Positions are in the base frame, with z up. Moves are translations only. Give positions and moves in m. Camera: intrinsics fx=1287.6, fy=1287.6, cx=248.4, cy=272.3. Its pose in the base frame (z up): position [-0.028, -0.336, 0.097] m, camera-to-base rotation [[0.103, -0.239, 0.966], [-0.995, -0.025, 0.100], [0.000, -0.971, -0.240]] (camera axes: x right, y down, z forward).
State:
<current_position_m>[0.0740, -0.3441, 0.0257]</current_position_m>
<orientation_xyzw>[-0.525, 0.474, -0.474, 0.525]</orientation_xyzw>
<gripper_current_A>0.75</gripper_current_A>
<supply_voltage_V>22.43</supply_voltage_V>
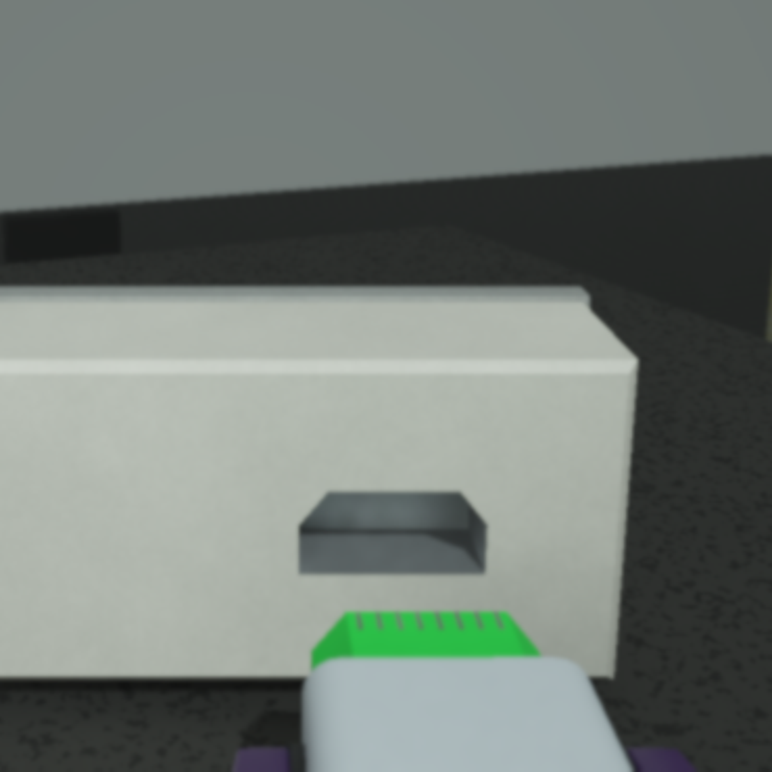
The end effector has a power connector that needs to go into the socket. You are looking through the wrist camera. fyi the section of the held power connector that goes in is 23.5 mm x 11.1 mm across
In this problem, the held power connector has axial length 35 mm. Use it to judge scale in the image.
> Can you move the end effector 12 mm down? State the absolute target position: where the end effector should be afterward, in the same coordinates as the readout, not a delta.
[0.0740, -0.3441, 0.0137]
